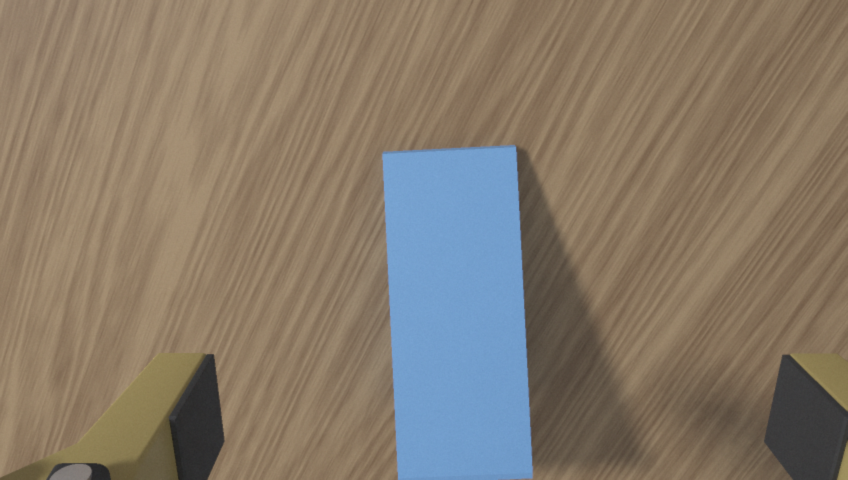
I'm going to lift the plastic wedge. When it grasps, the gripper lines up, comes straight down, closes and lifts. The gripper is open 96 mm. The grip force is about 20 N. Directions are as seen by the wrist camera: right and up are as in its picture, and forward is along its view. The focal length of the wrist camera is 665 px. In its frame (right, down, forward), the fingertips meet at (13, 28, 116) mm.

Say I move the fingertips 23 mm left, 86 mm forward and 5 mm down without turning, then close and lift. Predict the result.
It's held firmly, and lifts cleanly.
